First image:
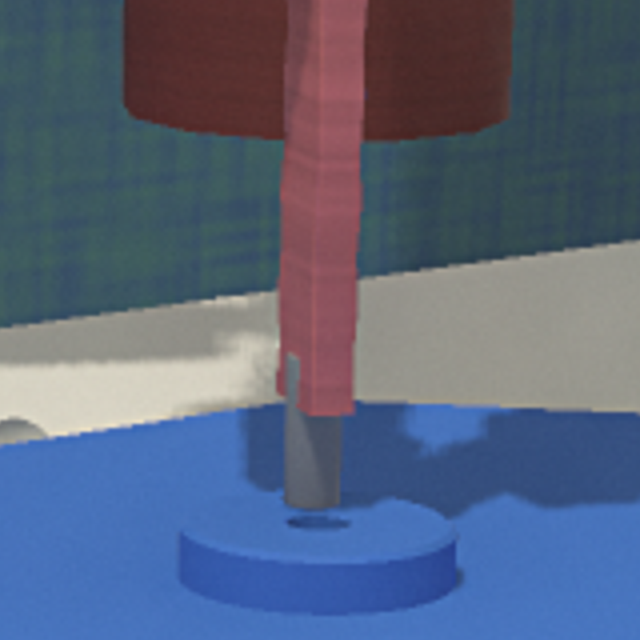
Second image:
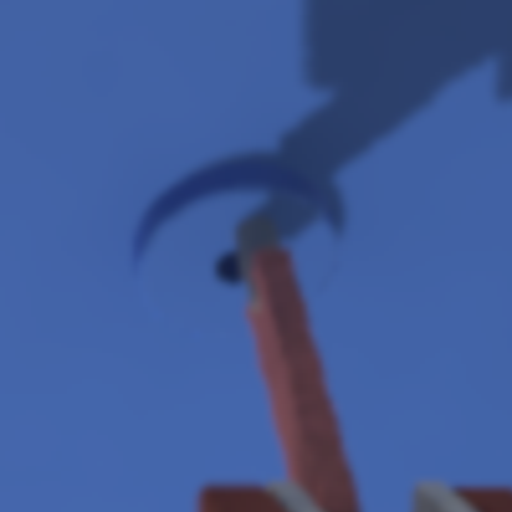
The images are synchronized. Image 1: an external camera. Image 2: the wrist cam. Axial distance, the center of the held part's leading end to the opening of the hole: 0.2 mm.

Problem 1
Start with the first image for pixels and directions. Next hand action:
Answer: Move the held part 4 mm toward the camera. Then push it straight in.
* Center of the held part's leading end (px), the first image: (311, 502)
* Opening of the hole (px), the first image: (318, 521)
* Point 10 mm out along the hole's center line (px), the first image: (323, 361)
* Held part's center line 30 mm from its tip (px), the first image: (325, 17)
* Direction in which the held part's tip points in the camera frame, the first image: [-0.03, 0.96, 0.29]
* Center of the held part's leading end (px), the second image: (254, 231)
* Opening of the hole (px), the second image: (238, 267)
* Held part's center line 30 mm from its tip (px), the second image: (324, 492)
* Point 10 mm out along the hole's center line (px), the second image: (259, 348)
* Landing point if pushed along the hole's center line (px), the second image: (254, 229)
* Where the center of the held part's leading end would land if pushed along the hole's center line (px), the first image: (311, 505)

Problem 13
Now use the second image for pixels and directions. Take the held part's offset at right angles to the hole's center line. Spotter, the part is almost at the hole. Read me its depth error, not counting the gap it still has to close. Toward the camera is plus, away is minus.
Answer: +4 mm
